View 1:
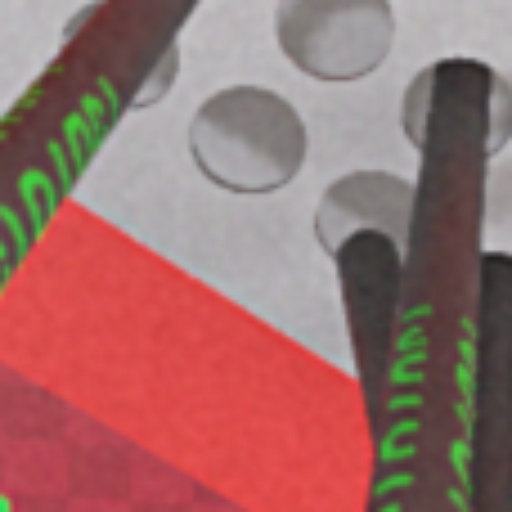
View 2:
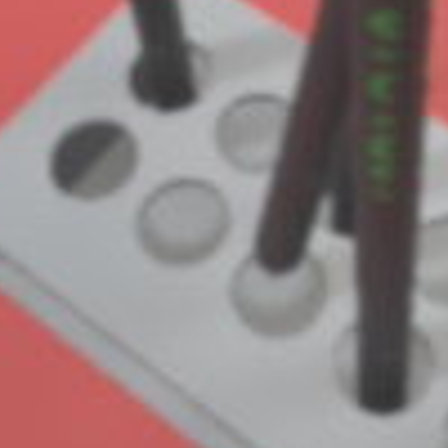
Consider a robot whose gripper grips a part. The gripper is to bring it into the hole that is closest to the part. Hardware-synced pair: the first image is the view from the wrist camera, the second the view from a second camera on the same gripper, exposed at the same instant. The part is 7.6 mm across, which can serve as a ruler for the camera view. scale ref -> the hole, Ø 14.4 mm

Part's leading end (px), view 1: [359, 228]
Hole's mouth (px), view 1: [372, 222]
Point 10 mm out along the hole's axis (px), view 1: [364, 255]
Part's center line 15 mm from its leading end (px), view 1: [371, 278]
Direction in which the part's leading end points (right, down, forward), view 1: [-0.24, -0.30, 0.92]
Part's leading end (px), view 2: [270, 276]
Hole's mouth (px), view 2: [279, 290]
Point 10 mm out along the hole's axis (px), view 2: [276, 262]
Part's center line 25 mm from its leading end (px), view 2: [294, 198]
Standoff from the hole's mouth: 3.4 mm
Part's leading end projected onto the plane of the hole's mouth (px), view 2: [271, 285]
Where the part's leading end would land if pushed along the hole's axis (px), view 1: [362, 217]
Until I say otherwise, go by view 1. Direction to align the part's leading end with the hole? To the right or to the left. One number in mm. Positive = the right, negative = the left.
1.3
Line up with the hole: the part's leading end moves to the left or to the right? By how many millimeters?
Right, 1.3 mm
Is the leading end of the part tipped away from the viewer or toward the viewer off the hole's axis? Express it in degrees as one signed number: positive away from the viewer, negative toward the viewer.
3
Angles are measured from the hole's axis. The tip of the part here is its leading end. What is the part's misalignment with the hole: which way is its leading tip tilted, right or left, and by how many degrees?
Left, 10 degrees
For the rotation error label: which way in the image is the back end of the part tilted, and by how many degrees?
Right, 10°
